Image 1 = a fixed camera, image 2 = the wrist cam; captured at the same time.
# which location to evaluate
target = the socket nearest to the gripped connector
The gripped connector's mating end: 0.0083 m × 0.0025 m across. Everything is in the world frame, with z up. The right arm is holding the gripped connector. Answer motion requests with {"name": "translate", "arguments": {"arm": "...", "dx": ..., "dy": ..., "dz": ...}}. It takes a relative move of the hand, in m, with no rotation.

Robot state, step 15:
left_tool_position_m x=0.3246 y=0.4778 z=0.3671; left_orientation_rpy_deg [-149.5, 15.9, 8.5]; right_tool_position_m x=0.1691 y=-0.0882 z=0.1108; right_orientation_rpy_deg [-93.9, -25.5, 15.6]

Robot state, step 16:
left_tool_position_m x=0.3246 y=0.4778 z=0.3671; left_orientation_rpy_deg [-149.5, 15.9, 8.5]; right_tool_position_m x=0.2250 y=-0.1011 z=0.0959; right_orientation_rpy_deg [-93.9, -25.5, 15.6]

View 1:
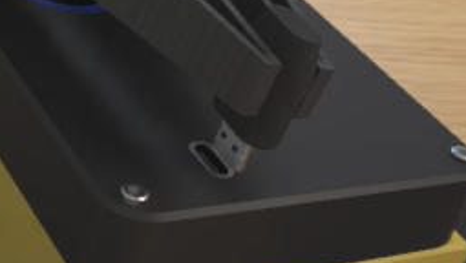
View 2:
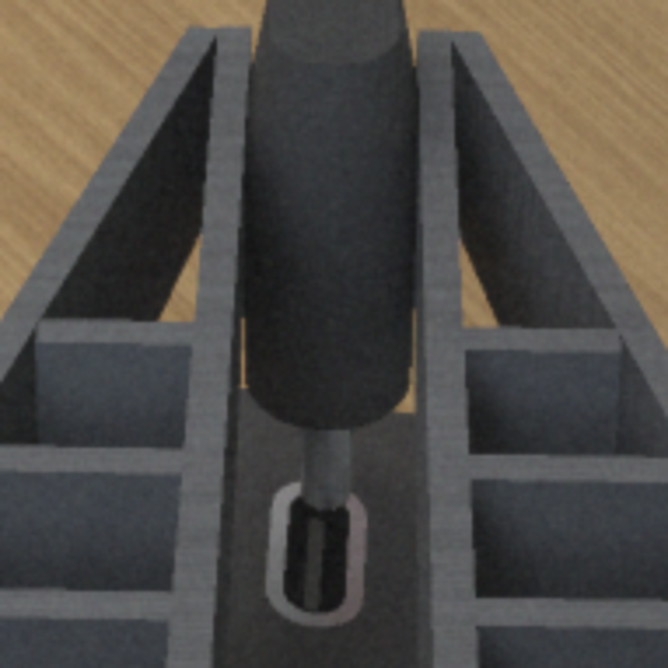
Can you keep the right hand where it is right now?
{"name": "translate", "arguments": {"arm": "right", "dx": 0.0000, "dy": 0.0000, "dz": 0.0000}}
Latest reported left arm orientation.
[-149.5, 15.9, 8.5]
